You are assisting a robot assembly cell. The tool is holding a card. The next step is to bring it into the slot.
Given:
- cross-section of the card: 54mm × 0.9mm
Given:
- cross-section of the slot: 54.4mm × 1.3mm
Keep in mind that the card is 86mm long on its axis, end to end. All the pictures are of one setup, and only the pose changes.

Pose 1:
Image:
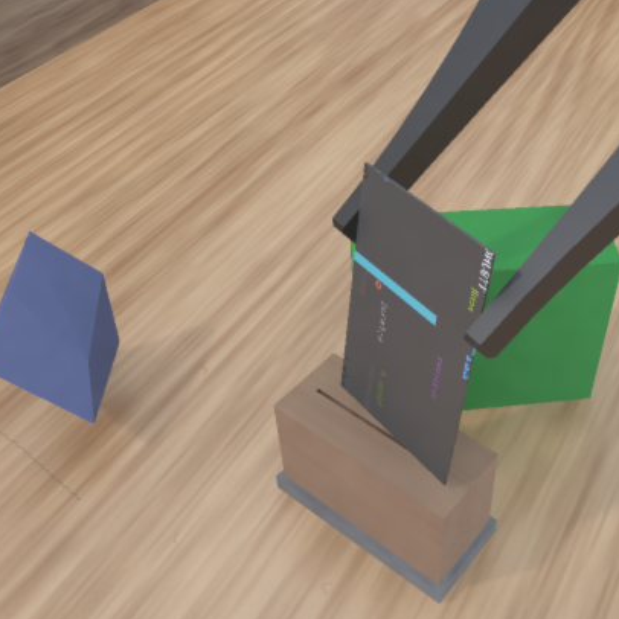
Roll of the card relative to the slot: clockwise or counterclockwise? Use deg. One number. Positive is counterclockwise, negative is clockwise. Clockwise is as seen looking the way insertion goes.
-13

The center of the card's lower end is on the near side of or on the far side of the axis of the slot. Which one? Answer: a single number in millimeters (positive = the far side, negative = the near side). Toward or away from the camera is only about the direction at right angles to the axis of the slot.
-2

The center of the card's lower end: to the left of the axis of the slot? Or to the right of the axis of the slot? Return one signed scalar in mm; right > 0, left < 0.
4

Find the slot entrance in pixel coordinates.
(379, 429)

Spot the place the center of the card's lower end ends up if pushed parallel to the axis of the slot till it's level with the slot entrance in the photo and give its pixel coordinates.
(390, 435)

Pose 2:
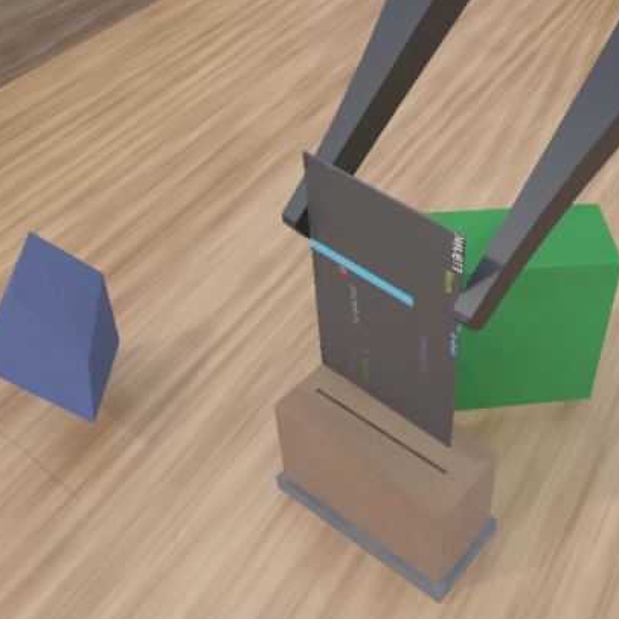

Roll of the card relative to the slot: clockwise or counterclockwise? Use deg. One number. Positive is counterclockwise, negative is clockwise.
-2

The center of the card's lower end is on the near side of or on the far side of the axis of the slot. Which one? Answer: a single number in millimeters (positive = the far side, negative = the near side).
2

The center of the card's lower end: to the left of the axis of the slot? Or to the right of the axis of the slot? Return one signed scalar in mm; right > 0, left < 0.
2

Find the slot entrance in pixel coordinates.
(379, 429)

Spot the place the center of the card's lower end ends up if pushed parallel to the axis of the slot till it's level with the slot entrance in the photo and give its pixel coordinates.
(384, 423)

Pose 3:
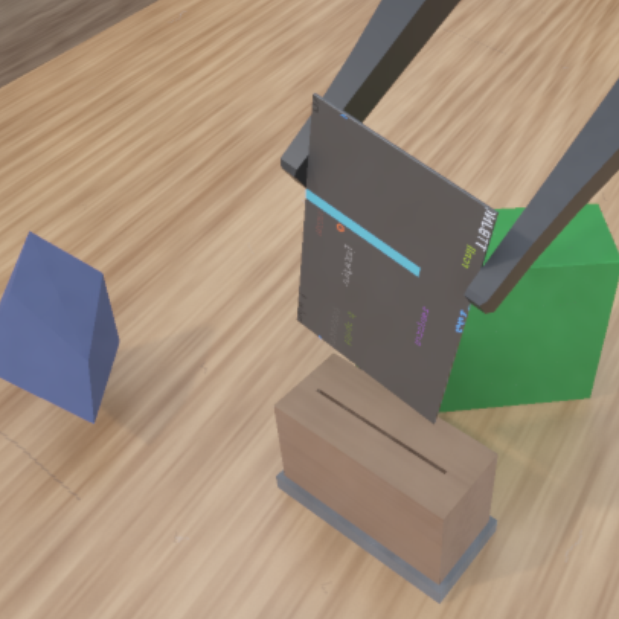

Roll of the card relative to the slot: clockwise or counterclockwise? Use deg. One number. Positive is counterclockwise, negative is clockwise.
-1

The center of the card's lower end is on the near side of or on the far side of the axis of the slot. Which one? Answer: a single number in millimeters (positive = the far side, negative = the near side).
-2

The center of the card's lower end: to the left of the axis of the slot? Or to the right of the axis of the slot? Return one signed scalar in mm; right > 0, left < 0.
-4

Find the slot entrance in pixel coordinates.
(379, 429)

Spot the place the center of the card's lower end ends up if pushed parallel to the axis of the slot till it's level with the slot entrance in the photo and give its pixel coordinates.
(366, 436)

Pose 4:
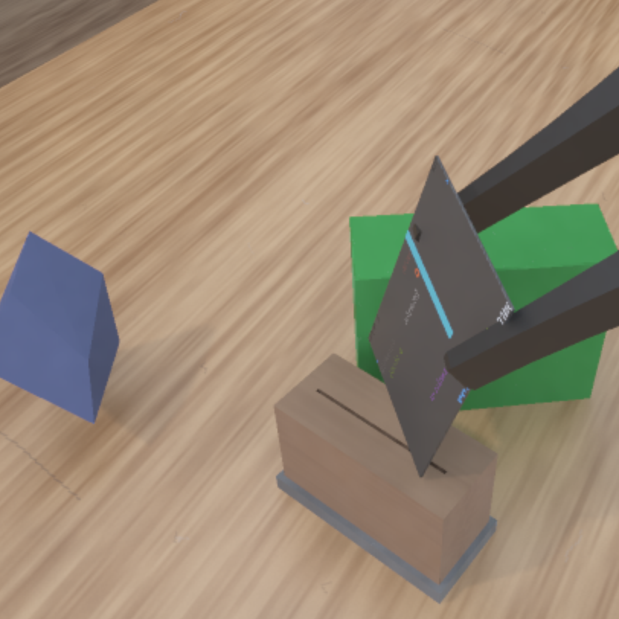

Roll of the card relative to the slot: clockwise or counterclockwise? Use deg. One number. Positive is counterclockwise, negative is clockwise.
-32

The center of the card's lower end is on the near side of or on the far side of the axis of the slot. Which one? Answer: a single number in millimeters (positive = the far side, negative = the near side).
5

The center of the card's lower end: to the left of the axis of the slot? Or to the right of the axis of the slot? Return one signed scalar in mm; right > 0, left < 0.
5

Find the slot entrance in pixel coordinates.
(379, 429)

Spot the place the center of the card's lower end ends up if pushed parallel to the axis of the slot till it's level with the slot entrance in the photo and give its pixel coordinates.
(393, 416)
